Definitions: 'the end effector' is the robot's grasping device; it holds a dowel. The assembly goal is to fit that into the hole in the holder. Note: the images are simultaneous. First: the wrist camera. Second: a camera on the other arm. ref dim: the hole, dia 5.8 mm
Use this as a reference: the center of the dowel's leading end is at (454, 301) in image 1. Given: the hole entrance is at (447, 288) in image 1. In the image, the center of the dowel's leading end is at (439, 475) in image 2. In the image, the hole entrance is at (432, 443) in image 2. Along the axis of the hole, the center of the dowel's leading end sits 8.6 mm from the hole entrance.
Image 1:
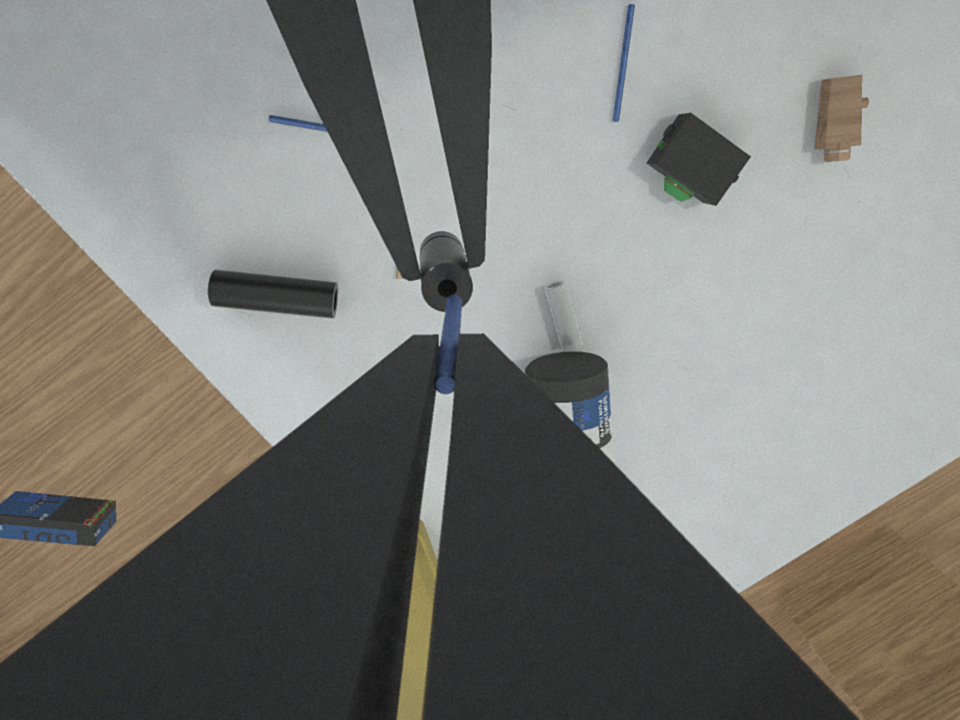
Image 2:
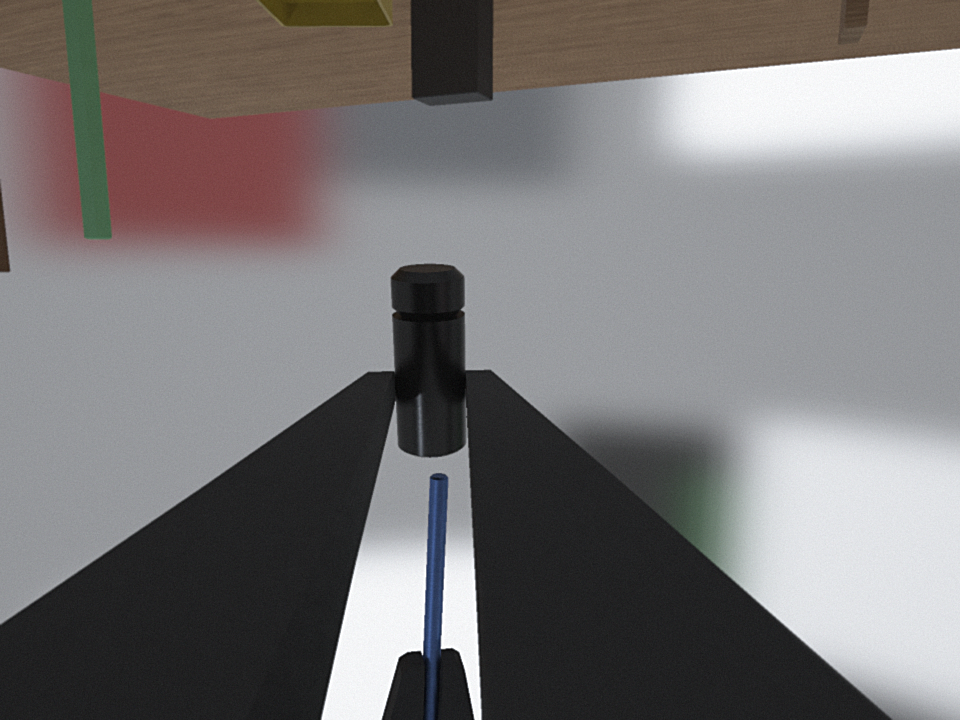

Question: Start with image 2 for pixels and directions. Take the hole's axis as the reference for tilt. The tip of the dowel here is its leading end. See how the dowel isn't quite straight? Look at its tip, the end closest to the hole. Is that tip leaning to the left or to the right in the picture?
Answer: Right
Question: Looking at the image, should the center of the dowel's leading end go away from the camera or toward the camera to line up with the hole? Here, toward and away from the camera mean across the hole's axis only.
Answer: toward
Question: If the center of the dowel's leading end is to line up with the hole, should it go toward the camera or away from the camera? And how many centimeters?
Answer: toward, 0.13 cm
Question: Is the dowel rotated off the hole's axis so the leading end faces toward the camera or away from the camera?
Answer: away
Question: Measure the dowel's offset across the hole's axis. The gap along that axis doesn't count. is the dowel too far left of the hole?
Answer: no
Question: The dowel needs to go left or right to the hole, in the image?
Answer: Left
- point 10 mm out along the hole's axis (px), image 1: (449, 300)
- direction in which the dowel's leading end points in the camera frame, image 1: [-0.02, -0.31, 0.95]
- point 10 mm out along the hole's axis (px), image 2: (433, 483)
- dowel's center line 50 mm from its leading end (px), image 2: (430, 674)
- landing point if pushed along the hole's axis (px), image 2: (438, 441)
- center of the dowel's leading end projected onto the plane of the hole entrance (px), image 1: (452, 291)
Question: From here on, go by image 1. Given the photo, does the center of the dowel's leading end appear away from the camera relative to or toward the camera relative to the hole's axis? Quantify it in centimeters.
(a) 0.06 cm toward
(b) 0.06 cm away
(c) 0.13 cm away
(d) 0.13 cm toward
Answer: c
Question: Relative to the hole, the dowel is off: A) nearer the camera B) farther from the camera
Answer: B
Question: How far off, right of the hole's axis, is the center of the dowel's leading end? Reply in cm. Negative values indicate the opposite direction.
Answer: 0.14
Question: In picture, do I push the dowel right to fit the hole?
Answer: No
